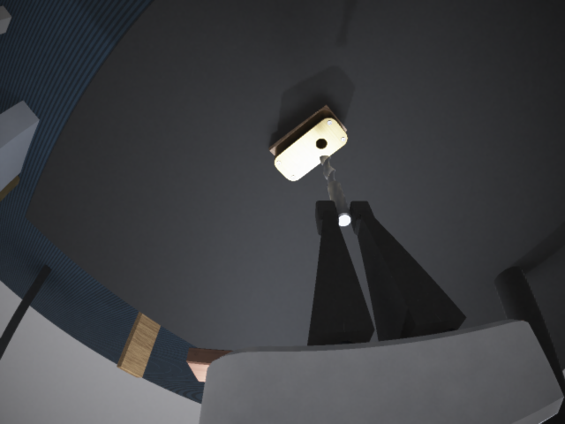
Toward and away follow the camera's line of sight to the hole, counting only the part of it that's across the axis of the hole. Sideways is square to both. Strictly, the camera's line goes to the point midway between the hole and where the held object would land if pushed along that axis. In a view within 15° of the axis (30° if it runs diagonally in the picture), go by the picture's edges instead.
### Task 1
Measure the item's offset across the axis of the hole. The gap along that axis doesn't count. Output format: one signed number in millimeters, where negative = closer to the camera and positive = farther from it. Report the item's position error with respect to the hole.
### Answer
1.9
